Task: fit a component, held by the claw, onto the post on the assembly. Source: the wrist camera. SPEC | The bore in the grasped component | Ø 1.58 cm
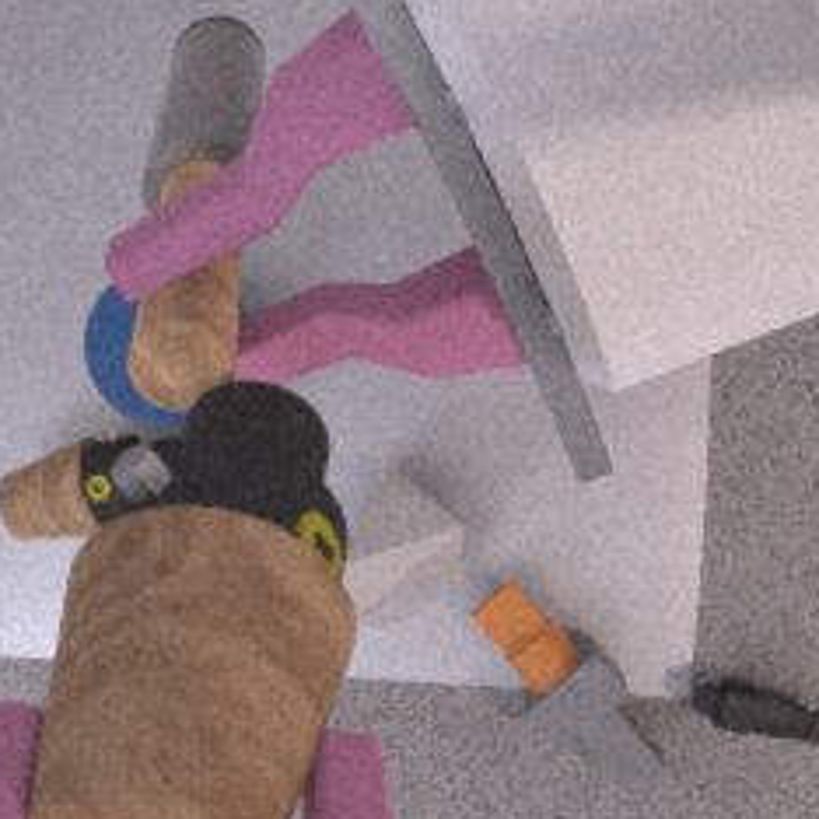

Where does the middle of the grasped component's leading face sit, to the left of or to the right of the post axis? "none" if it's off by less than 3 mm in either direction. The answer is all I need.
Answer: right

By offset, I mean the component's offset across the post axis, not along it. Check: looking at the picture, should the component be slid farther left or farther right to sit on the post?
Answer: Farther left

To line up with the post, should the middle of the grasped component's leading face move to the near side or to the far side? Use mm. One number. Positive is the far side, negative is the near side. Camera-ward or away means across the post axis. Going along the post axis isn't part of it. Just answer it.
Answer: -9

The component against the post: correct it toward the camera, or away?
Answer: toward the camera

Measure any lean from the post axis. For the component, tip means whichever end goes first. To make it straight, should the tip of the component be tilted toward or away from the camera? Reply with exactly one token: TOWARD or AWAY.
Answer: AWAY

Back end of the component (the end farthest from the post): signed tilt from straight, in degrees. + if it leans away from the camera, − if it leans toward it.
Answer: 2.5°

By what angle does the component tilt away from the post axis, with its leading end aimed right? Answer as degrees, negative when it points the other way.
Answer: 8.1

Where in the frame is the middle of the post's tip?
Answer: x=180, y=374

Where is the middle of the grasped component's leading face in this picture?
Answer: x=256, y=439

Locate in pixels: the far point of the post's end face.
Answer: x=179, y=408

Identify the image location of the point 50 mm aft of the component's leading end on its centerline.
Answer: x=181, y=725

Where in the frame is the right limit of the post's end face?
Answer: x=222, y=377

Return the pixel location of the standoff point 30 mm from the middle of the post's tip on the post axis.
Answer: x=163, y=517

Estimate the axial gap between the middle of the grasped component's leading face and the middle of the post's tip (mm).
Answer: 2 mm

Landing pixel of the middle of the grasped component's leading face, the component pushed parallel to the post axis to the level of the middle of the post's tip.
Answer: x=256, y=433

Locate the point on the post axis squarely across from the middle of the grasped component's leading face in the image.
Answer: x=180, y=381
